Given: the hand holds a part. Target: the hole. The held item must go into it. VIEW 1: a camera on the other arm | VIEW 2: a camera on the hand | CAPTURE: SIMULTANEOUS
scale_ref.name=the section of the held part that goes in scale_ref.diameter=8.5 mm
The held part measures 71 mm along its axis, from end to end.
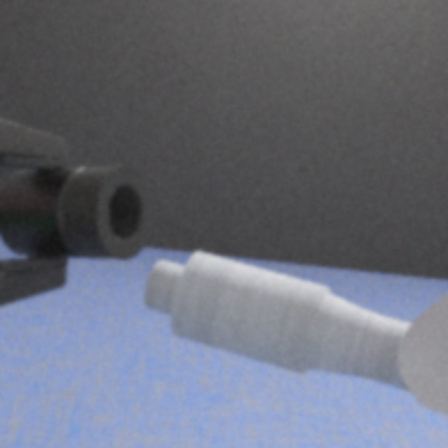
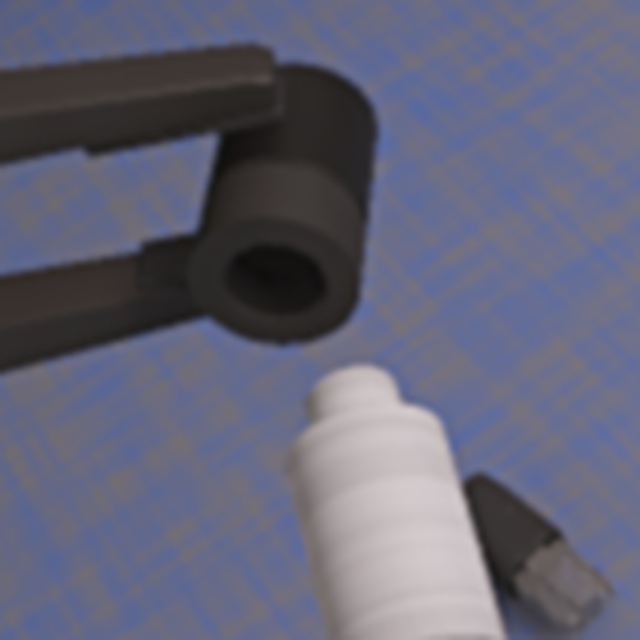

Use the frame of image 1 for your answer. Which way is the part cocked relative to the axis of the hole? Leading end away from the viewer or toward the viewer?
Toward
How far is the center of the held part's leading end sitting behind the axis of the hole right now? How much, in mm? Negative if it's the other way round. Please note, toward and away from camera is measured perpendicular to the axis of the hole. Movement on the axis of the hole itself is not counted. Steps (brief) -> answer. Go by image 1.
Image 1: leading end at (154, 284), hole at (126, 213)
Image 2: leading end at (349, 393), hole at (274, 284)
Let g be the gap along the axis, d the offset away from image 1's camera, and s the offset downward in image 1
s ≈ 11.8 mm
In image 1 it looks 4.7 mm out along the axis: 0.8 g + 0.6 d - 0.03 s = 4.7
In image 2 it looks 8.4 mm across the axis (right is positive): 0.95 d + 0.32 s = 8.4
Solving: g = 2.7 mm, d = 4.9 mm
Answer: 4.9
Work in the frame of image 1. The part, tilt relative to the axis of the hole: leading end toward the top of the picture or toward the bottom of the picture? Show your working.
Leading end at (154, 284)
30 mm back along its center line: (324, 333)
If it were straight, that would be at (317, 291)
The difference has a component of 45.0 px toward the bottom of the picture
At about 6.39 px/mm, that's 45.0 / 6.39 = 7.0 mm
Its back end leans asin(7.0 / 30) = 13° that way, so its leading end points toward the top of the picture
Answer: Up
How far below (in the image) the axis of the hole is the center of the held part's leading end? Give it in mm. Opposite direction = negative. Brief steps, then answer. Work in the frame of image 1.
Leading end at (154, 284), hole at (126, 213)
Gap along the axis ≈ 2.6 mm
Pushed straight in, it lands at (141, 283)
Its miss has a component of 70.2 px toward the bottom of the picture
Scale that way ≈ 5.96 px/mm
Offset = 70.2 / 5.96 = 11.8 mm
Answer: 11.8
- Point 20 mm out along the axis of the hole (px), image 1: (231, 212)
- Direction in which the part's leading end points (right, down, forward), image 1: [-0.93, -0.25, 0.27]
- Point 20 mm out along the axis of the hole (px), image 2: (247, 452)
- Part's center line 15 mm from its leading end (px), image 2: (386, 534)
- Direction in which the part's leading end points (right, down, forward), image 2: [-0.27, -0.74, 0.61]
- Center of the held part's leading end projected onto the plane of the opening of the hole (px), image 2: (351, 373)
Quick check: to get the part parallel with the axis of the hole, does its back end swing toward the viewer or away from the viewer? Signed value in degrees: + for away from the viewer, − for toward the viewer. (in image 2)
-9
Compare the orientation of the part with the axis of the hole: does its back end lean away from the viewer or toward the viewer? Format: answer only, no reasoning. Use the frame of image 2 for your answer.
Away
